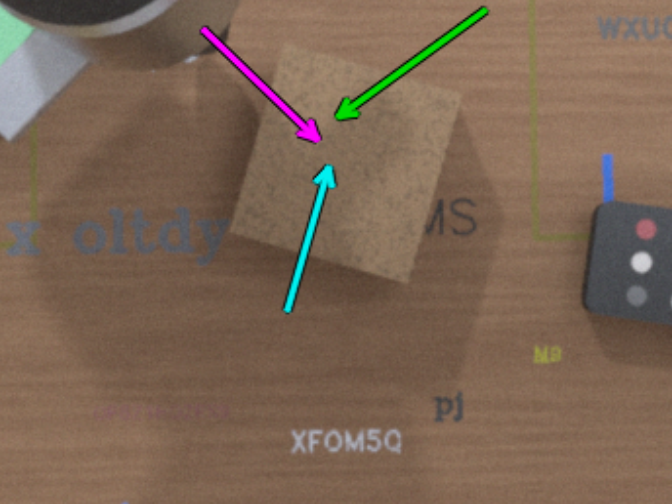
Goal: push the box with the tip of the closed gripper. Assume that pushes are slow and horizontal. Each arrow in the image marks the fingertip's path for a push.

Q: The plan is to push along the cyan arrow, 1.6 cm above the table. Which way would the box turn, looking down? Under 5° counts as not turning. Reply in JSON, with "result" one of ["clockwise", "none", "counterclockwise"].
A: {"result": "clockwise"}
